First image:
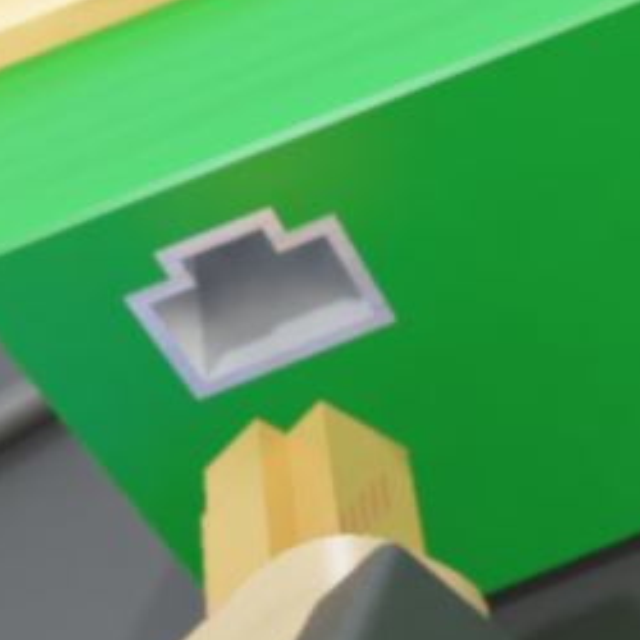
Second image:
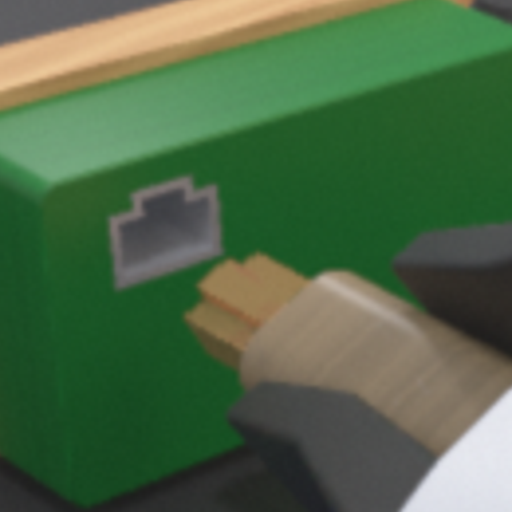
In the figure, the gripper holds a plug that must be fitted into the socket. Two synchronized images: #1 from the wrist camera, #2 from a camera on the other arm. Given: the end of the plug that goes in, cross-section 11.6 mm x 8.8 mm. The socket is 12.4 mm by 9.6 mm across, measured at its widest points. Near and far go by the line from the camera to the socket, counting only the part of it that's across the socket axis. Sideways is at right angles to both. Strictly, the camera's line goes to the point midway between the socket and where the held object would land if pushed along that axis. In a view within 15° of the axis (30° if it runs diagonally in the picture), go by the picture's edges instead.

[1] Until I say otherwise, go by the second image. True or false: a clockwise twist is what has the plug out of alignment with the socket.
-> False
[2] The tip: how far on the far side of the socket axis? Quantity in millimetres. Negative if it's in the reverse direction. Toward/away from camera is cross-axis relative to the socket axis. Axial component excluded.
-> 2.6
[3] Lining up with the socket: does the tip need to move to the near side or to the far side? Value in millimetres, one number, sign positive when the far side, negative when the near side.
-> -2.6
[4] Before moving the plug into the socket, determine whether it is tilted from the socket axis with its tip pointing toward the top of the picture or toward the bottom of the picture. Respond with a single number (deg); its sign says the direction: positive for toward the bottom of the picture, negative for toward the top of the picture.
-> 0
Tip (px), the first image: (304, 480)
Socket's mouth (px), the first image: (264, 309)
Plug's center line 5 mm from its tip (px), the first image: (310, 533)
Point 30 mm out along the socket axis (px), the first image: (297, 628)
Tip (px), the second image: (232, 302)
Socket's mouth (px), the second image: (166, 236)
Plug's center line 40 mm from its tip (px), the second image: (445, 421)
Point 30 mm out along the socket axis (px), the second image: (317, 318)
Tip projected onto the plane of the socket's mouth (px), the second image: (168, 266)
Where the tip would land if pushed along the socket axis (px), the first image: (289, 353)
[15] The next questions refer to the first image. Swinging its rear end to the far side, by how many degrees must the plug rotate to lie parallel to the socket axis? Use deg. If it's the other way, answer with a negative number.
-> 0
